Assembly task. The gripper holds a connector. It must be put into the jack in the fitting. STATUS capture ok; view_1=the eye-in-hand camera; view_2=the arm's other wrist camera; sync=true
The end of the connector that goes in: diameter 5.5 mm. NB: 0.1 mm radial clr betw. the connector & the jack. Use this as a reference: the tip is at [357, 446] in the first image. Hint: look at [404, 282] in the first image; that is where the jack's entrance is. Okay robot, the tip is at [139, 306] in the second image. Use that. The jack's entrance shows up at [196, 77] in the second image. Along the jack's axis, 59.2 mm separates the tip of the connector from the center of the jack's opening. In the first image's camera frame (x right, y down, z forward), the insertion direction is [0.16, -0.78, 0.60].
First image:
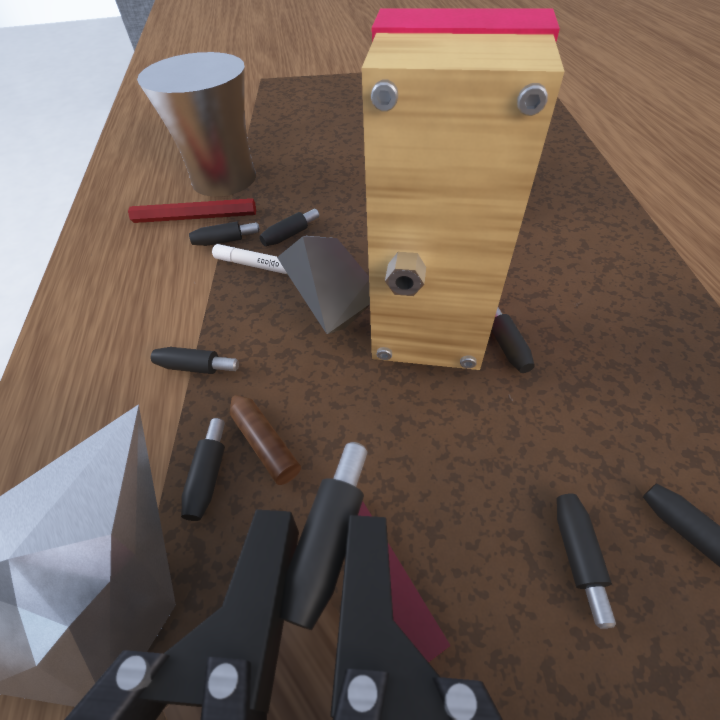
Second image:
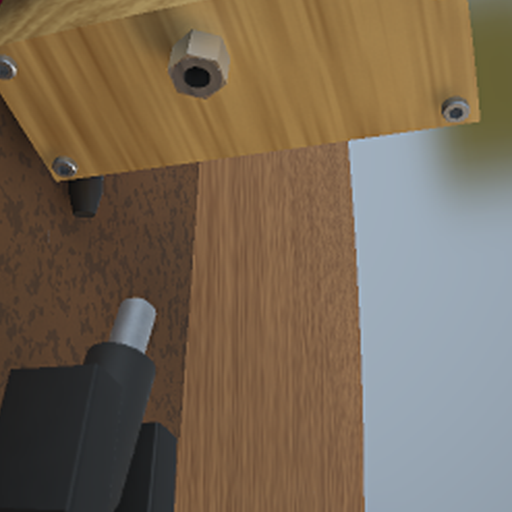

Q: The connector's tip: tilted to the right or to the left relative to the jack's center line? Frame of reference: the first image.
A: Right

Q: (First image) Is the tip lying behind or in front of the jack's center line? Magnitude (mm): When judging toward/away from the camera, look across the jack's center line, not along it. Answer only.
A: 0.0 mm

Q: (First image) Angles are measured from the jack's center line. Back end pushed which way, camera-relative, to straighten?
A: Toward the camera.

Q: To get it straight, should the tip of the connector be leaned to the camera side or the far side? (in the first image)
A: Lean it 2° to the far side.
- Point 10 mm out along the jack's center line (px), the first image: [401, 304]
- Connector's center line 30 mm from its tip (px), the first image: [311, 577]
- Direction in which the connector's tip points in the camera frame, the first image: [0.30, -0.77, 0.57]
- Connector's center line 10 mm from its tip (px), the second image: [122, 358]
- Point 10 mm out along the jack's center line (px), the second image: [190, 109]
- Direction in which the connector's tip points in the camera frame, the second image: [0.21, -0.60, 0.77]
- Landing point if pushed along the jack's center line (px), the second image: [191, 57]
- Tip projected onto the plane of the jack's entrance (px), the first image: [388, 280]
